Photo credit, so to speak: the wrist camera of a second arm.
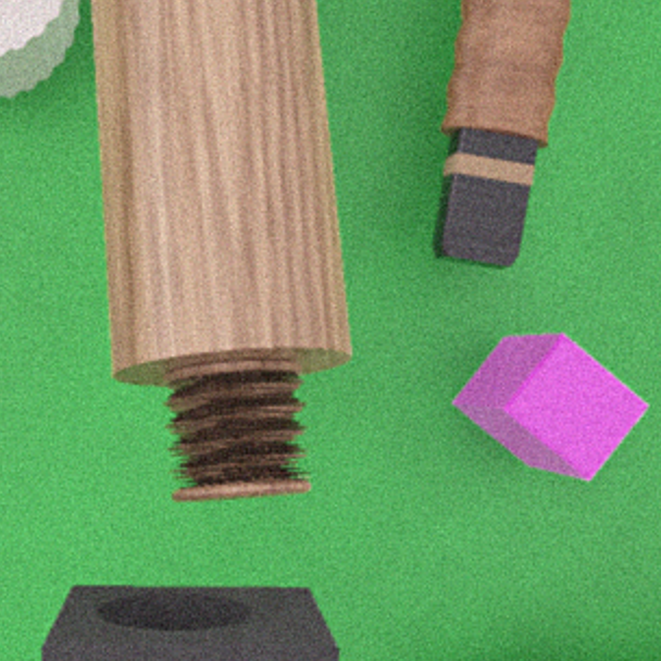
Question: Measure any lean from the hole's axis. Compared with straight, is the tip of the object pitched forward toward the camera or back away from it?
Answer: The tip is pitched forward toward the camera.
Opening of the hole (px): (175, 610)
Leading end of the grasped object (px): (241, 497)
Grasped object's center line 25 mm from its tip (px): (224, 272)
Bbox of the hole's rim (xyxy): [96, 593, 253, 630]
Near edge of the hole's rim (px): (172, 630)
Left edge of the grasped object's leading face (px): (175, 502)
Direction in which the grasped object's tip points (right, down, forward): [0.08, 1.00, -0.04]
